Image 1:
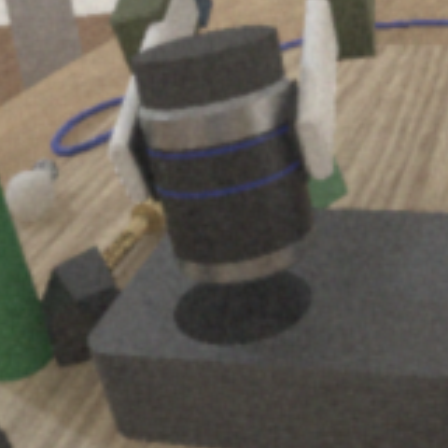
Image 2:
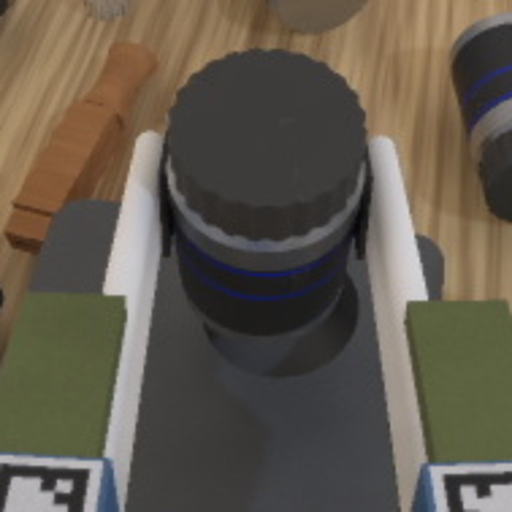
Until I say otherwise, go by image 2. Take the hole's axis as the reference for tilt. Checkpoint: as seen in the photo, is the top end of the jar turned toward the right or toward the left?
right
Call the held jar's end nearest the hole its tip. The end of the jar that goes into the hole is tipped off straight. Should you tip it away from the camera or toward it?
toward
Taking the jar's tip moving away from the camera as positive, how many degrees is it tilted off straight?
5°
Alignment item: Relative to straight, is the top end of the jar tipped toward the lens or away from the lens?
The top end is tipped 5° toward the lens.
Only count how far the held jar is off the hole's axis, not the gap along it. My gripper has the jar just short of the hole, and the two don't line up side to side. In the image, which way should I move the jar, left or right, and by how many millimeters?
Right, 3.9 mm
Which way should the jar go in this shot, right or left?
It should go right.
